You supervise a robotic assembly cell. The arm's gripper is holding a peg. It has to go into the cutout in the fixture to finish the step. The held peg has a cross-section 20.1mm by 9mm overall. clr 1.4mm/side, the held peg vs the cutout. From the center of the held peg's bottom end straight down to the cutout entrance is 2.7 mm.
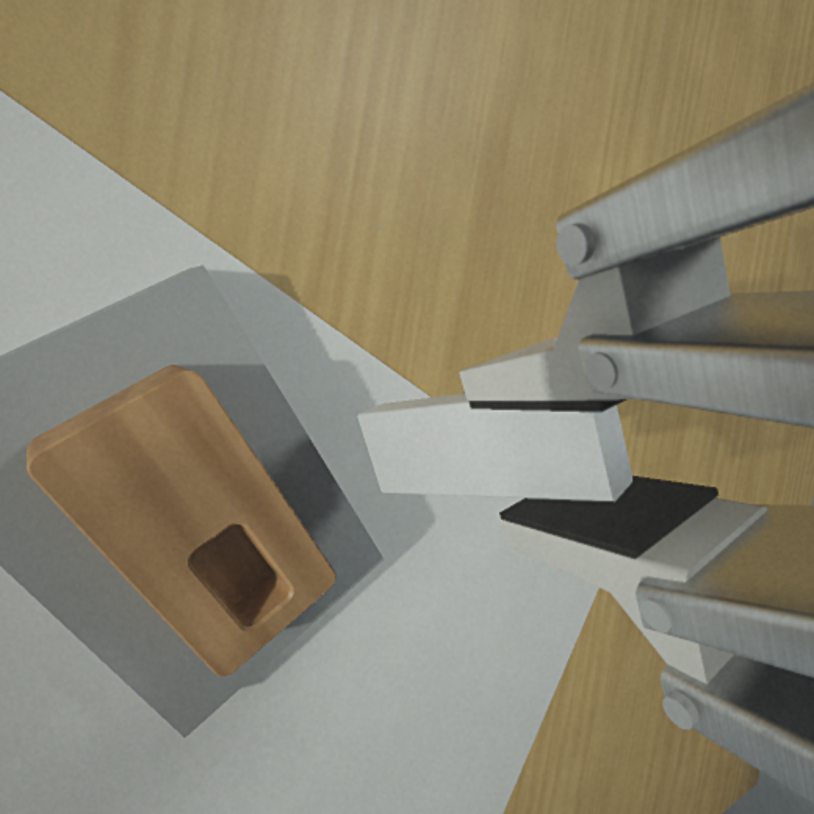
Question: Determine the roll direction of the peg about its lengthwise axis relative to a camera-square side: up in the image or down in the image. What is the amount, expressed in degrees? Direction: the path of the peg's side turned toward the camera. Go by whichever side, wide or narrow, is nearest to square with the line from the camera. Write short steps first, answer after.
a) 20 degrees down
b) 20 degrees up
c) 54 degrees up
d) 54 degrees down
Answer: Across its tip, its midline runs from (371, 408) to (395, 486)
Square to the camera, that would run from (382, 406) to (384, 489)
So it's rolled about 20° down in the image
So: a
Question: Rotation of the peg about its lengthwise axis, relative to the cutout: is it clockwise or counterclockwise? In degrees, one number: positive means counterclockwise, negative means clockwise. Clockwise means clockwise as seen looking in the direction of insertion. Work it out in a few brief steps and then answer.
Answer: Across its tip, its midline runs from (371, 408) to (395, 486)
Matched to the cutout, that would run from (363, 413) to (402, 479)
So it's rolled about 16° clockwise
So: -16
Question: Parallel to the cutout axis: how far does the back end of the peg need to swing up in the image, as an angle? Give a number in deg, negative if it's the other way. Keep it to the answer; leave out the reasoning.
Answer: -11
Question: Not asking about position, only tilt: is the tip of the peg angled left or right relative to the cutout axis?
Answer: Left
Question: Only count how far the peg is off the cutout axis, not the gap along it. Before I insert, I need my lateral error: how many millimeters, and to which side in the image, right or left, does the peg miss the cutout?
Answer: 33.2 mm, right
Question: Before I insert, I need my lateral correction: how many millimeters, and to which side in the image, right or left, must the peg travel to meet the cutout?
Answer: 33.2 mm, left
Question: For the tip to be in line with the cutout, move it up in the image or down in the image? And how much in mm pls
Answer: Down, 23.7 mm
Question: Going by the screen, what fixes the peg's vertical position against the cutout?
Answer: Bring it lower
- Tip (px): (383, 447)
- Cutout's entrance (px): (244, 577)
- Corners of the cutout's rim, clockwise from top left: (187, 559), (239, 520), (294, 593), (248, 632)
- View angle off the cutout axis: 30 degrees
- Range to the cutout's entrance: 13.1 cm
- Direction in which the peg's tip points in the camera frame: [-0.76, 0.09, 0.64]
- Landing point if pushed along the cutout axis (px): (377, 445)
